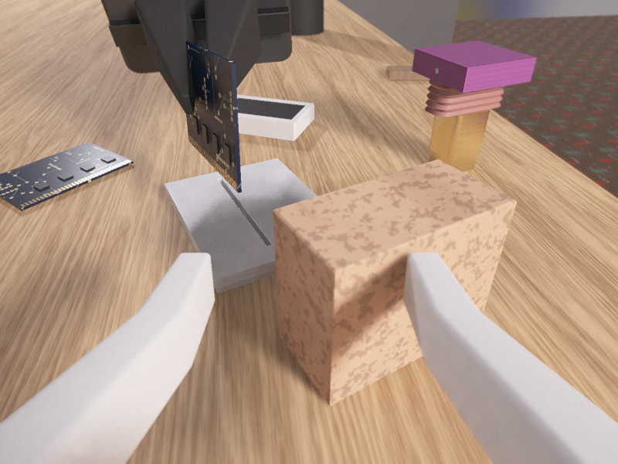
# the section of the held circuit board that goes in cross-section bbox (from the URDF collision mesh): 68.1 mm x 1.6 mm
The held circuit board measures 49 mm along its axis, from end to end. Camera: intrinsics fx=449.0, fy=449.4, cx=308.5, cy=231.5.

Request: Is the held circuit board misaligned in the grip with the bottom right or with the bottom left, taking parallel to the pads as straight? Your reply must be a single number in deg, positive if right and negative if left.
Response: -6

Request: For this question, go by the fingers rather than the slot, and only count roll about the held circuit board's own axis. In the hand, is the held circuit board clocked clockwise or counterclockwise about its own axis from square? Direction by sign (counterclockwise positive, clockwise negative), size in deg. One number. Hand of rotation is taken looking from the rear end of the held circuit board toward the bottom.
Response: +22

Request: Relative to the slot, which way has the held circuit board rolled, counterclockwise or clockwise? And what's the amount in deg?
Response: counterclockwise, 1°

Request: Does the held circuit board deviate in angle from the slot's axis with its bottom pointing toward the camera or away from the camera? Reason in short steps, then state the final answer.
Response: If it were straight, the held circuit board would be seen about 64° from end-on
It's seen about 69° from end-on
Its rear end leans 69 - 64 = 5° away from the camera, so its bottom points toward the camera
Answer: toward

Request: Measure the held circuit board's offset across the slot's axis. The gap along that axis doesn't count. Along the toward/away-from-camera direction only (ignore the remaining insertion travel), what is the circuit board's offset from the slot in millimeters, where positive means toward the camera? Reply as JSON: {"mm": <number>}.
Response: {"mm": 2.8}

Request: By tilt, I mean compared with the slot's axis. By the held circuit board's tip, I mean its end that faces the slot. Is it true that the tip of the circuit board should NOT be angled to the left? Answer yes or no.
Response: yes

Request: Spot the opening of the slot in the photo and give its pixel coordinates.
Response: (241, 207)

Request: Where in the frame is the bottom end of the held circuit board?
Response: (212, 164)

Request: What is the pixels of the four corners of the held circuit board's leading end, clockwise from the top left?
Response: (189, 142), (192, 142), (240, 191), (236, 192)

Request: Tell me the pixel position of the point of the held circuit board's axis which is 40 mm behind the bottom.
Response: (204, 71)

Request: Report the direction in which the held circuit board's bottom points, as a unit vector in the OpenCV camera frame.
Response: [-0.03, 0.87, 0.50]

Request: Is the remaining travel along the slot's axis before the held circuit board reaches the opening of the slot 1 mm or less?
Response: no

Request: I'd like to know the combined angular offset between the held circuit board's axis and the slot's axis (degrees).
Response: 6°
